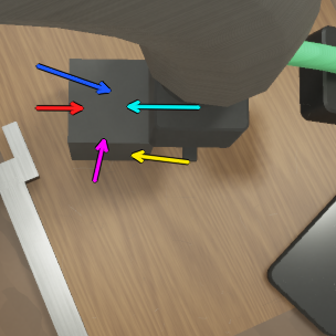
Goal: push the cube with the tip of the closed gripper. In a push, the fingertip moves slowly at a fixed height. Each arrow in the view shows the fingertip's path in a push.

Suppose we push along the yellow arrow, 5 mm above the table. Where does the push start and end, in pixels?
From [187, 162] to [133, 155]

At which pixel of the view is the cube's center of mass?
[110, 112]

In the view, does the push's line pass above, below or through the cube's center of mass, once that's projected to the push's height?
Below it

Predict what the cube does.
It slides, and turns clockwise by about 15° (seen from above).
